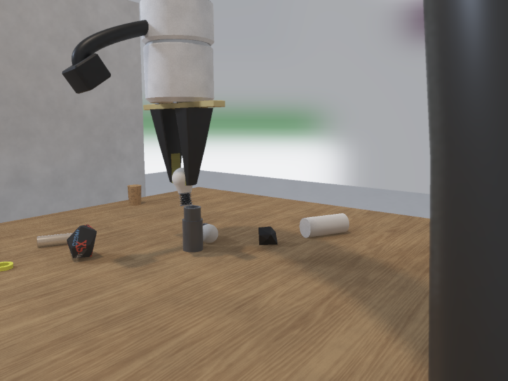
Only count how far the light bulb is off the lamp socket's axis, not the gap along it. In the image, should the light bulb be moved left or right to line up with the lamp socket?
Right

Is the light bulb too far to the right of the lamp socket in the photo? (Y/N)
N

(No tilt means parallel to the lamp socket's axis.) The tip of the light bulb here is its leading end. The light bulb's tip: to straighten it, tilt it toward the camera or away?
Away, by 8°.

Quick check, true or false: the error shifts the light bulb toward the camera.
True

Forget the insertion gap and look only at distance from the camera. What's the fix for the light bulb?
Move it away from the camera.

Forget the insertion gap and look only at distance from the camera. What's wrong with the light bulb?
Too close to the camera.

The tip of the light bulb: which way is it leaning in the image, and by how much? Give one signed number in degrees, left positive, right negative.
-5°

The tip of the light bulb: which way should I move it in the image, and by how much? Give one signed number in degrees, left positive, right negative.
5°
